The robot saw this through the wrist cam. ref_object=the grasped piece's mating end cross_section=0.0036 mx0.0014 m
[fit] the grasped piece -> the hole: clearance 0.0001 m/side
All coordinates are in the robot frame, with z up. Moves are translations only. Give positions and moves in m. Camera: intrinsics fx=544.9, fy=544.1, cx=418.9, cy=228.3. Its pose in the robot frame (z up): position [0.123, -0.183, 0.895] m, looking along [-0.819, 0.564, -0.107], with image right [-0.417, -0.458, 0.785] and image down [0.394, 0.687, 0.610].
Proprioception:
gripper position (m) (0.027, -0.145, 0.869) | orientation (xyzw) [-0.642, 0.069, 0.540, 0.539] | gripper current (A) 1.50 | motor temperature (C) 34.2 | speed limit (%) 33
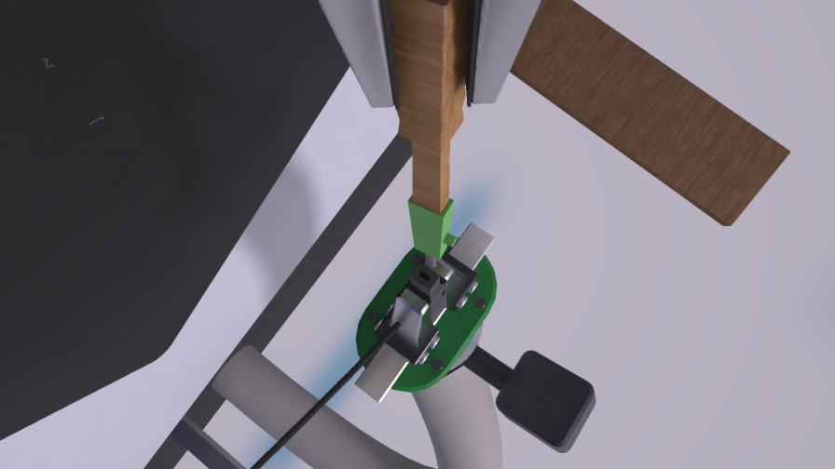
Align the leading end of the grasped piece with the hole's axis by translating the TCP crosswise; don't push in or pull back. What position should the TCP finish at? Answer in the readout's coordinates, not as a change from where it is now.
(0.029, -0.143, 0.869)

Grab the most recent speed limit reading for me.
33%
